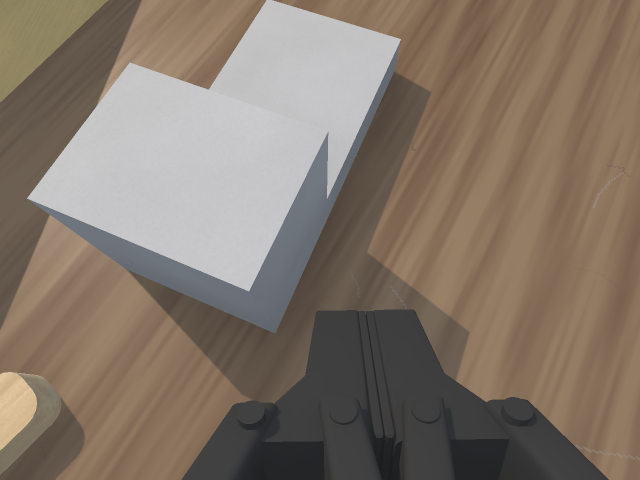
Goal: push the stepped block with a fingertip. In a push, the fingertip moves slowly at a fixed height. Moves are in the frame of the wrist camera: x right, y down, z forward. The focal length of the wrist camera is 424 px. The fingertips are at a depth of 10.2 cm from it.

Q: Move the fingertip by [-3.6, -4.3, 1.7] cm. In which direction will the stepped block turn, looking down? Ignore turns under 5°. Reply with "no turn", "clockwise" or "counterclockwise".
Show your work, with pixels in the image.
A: The push goes from [363, 347] to [230, 178].
In the image, it goes mostly up.
The center of mass is at [245, 167]. Projected to the push's height, it's at [236, 139].
The push's line passes left of the center of mass.
Pushing up, left of the center of mass, turns it clockwise.
Answer: clockwise

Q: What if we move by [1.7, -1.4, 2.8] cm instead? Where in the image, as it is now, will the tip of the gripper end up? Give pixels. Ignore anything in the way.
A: [409, 278]

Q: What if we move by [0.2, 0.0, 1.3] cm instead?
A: [365, 335]

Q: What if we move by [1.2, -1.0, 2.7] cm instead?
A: [394, 291]
